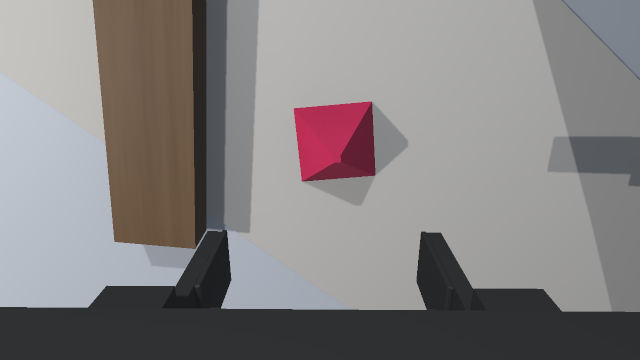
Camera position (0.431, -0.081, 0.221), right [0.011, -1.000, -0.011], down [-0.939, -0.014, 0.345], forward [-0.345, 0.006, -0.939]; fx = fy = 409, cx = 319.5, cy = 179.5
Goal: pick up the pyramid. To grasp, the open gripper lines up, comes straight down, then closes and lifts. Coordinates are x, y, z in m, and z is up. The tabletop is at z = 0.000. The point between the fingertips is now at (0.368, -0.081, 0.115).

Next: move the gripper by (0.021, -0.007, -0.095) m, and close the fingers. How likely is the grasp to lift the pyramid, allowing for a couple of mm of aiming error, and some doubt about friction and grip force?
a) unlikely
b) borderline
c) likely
a

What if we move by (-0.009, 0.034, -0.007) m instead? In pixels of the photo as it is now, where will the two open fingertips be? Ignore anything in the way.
(132, 267) and (306, 268)

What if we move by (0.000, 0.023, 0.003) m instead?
(150, 259) and (342, 260)
